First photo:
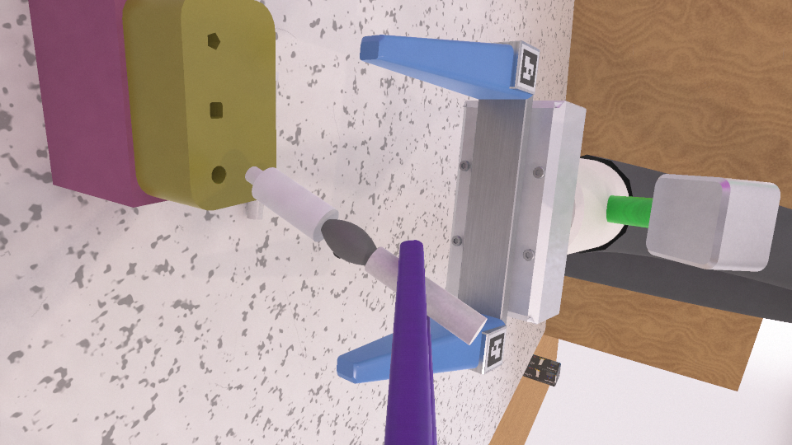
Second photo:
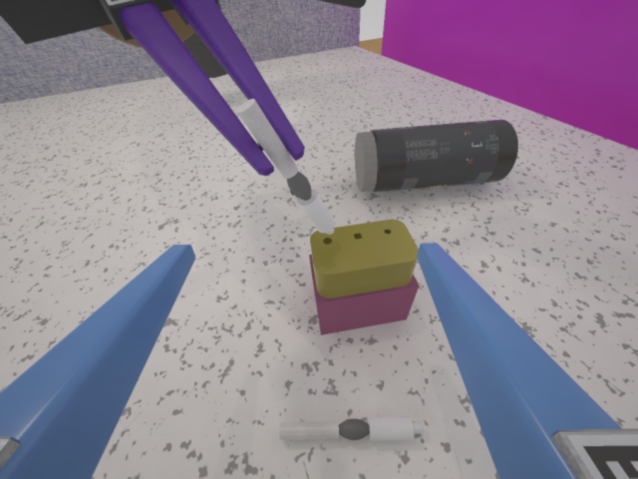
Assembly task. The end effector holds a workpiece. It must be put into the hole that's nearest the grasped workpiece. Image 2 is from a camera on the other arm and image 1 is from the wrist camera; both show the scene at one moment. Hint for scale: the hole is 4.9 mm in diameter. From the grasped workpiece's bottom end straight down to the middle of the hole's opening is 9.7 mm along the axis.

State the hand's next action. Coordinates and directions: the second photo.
Swing the workpiece's rear end 21° right and 5° away from the camera, pivoting on its tip. Move the workpiece 2 mm left and 2 mm away from the camera. Then slide it straight in.
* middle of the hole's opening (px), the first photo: [219, 174]
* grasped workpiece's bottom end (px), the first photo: [251, 173]
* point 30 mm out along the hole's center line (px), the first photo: [304, 192]
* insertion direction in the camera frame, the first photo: [-0.86, -0.19, 0.48]
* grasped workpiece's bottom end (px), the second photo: [330, 231]
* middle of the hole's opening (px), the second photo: [327, 240]
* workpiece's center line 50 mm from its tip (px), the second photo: [280, 157]
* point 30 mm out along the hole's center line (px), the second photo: [324, 198]
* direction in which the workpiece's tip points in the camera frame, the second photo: [0.40, 0.58, 0.71]
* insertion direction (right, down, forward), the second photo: [0.05, 0.70, 0.71]
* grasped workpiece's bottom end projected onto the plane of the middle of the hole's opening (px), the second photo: [330, 243]
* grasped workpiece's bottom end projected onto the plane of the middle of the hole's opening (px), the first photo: [225, 168]
